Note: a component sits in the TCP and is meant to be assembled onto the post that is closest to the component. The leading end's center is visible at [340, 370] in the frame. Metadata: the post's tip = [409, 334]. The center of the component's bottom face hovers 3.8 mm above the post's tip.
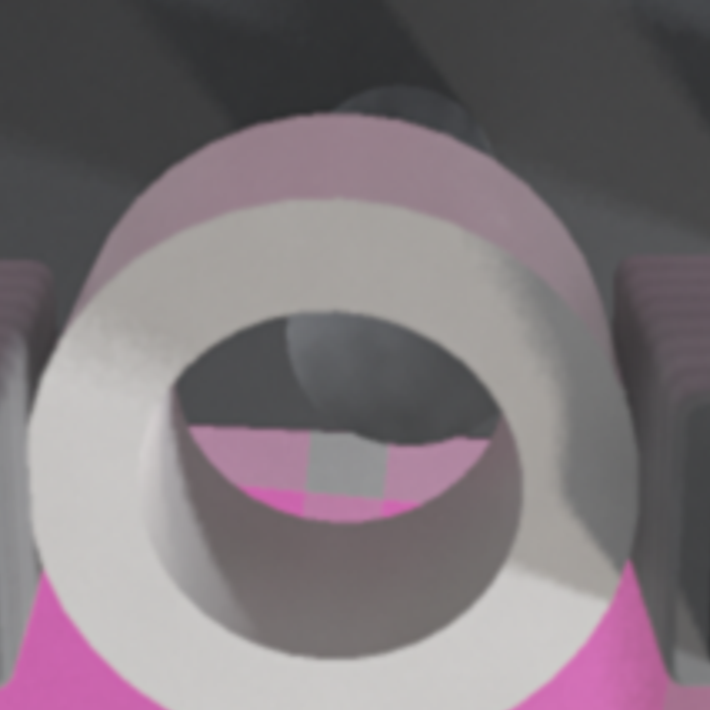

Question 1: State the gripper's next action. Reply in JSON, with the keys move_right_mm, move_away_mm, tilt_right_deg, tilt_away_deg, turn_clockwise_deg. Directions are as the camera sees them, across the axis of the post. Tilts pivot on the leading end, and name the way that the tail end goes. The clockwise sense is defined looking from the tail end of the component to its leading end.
{"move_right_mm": 4.6, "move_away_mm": -0.9, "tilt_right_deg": 1, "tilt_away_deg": -1, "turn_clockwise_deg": 0}
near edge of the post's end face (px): [407, 219]
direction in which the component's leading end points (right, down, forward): [0.06, -0.29, 0.95]
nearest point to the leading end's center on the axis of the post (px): [410, 356]
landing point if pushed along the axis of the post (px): [341, 348]
